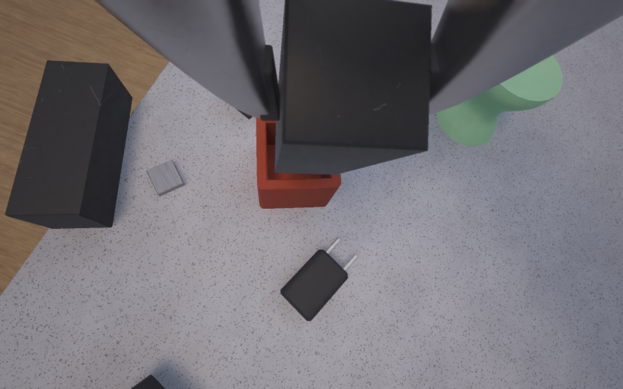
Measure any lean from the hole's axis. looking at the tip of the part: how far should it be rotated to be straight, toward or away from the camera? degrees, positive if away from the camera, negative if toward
-17.9°
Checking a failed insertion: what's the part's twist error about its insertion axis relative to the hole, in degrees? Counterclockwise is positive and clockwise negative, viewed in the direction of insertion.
-3.0°
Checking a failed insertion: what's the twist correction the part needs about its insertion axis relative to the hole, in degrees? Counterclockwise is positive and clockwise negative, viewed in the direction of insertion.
3.0°
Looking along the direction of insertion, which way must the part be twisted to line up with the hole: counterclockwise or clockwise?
counterclockwise
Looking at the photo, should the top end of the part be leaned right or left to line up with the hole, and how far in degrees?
Left, 4.1°
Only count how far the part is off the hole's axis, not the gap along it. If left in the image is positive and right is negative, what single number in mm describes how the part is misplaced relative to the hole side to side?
-5 mm
